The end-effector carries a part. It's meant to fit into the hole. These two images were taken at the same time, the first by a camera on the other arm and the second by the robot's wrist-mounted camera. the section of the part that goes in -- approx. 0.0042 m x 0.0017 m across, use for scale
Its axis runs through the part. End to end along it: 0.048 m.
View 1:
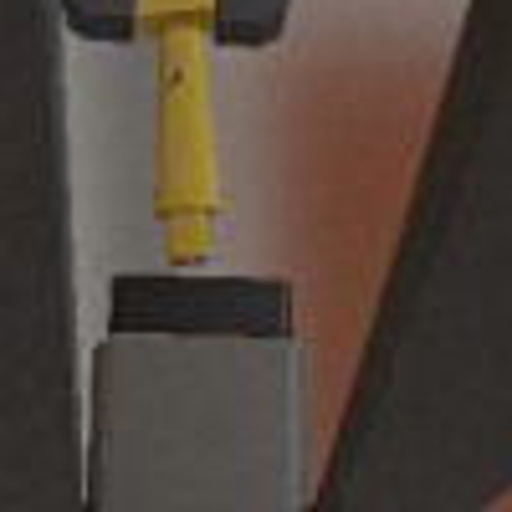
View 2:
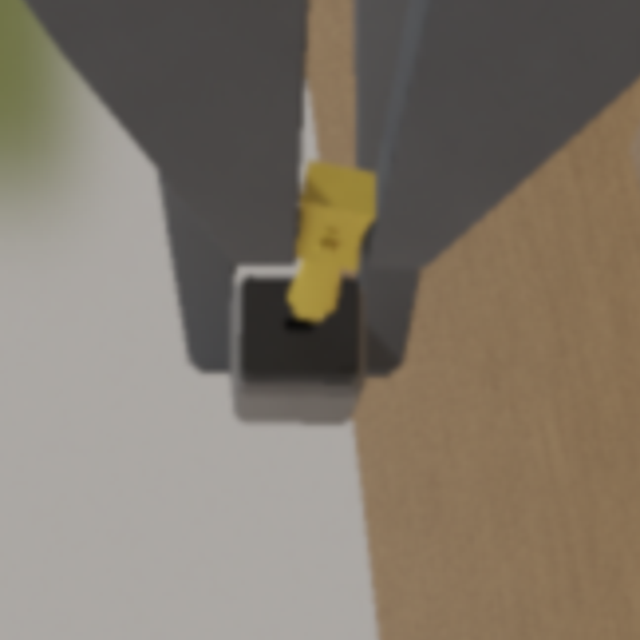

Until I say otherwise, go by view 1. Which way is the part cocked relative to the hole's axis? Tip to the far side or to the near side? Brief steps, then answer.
Tip at [188, 261]
30 mm back along its center line: [178, 15]
If it were straight, that would be at [189, 20]
The difference has a component of 5.6 px to the near side
At about 5.4 px/mm, that's 5.6 / 5.4 = 1.0 mm
Its rear end leans asin(1.0 / 30) = 2° that way, so its tip points to the far side
Final answer: Far side
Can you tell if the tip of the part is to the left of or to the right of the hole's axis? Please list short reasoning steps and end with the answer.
Tip at [188, 261], hole at [198, 308]
Gap along the axis ≈ 5.1 mm
Pushed straight in, it lands at [187, 306]
Its miss has a component of 10.8 px left
Scale that way ≈ 10.08 px/mm
Offset = 10.8 / 10.08 = 1.1 mm
Final answer: Left
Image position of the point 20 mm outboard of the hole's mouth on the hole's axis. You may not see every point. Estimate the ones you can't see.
[199, 139]
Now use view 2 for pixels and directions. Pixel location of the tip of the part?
[308, 313]
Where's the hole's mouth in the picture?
[300, 324]
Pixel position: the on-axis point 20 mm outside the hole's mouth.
[304, 287]
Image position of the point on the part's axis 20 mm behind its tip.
[320, 268]
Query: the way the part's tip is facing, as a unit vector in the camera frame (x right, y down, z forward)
[0.00, 0.28, 0.96]
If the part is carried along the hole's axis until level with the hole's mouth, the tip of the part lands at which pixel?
[307, 322]
